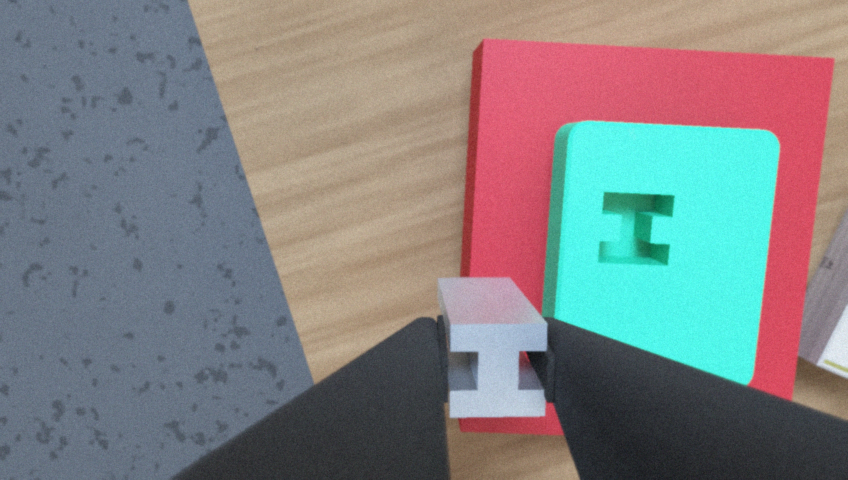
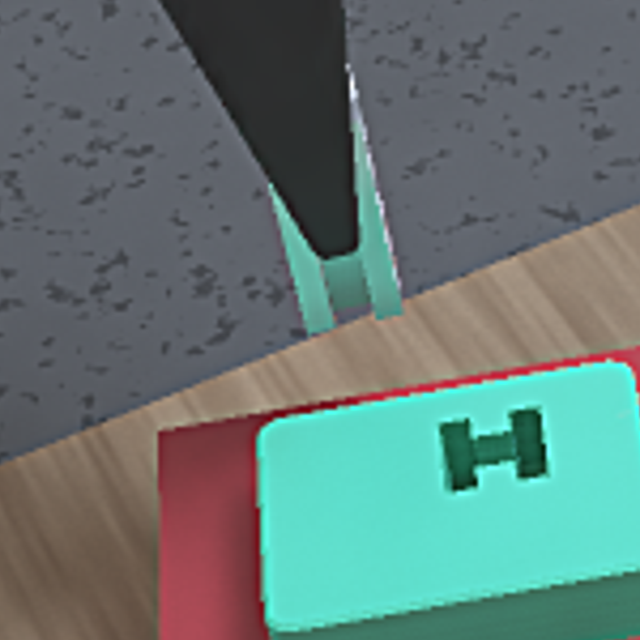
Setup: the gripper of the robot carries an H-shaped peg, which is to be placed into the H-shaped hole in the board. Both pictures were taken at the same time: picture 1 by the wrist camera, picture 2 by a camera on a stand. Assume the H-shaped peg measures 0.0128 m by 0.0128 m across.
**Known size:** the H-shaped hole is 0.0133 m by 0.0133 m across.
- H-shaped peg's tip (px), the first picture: (473, 312)
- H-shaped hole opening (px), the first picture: (636, 229)
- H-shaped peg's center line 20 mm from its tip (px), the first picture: (487, 344)
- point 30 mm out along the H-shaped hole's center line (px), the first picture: (707, 254)
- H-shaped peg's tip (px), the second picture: (351, 294)
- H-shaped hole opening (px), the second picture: (493, 449)
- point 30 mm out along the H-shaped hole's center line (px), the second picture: (454, 269)
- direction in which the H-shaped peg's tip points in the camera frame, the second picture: [0.10, 0.75, 0.66]
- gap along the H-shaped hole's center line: 4.9 mm
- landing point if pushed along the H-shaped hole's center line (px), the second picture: (357, 321)
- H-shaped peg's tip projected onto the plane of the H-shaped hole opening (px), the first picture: (470, 306)

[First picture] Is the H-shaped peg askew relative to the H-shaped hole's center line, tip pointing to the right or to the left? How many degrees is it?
0°

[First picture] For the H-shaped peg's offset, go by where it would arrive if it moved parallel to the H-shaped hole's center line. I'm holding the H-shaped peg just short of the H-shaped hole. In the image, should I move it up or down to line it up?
up

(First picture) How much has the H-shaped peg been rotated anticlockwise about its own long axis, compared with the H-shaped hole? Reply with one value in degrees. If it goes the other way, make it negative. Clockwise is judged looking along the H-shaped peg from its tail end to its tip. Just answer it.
3

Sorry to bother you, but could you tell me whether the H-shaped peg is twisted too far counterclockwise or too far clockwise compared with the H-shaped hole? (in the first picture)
Counterclockwise

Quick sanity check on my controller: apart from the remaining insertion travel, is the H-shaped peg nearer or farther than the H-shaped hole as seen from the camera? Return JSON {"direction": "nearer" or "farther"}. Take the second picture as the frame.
{"direction": "farther"}

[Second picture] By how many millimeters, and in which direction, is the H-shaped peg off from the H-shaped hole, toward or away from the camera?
30.9 mm away from the camera
